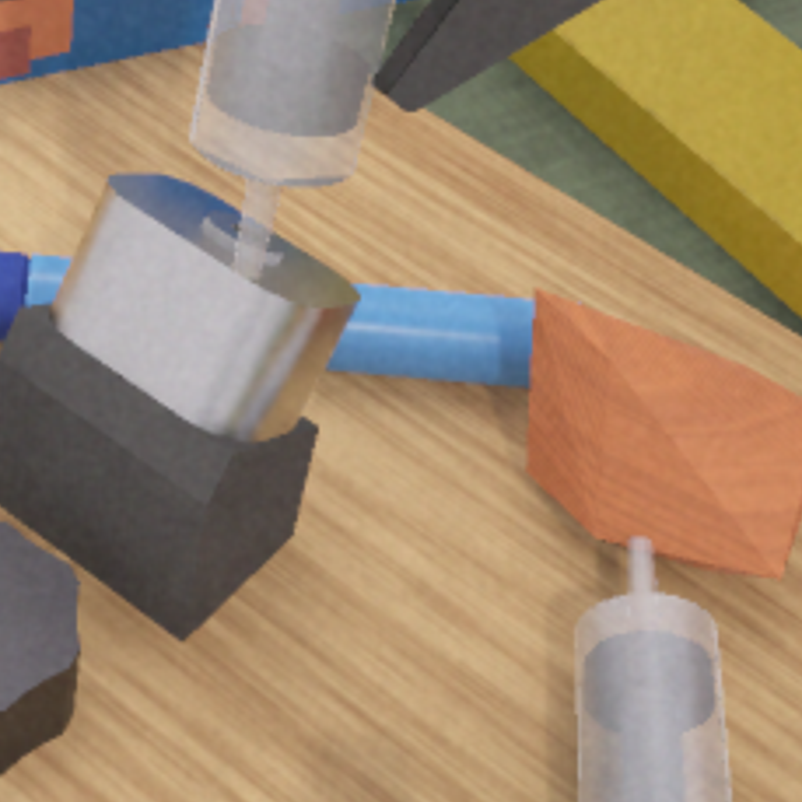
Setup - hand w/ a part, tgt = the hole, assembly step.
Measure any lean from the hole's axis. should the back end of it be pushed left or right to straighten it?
right
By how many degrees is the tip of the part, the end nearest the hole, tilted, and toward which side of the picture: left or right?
12° to the right
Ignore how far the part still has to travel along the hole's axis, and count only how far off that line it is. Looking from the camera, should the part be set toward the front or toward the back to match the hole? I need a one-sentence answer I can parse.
It should be set toward the back.
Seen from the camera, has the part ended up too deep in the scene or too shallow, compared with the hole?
Too shallow
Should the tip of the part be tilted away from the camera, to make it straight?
No
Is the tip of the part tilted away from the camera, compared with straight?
Yes
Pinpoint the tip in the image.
(246, 271)
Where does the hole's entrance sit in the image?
(246, 231)
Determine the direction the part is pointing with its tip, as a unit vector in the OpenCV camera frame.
[-0.16, 0.83, 0.53]
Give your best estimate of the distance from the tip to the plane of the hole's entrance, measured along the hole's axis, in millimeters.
2.8 mm
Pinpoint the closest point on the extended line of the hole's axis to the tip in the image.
(255, 213)
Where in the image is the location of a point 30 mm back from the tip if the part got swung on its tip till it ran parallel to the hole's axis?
(356, 45)
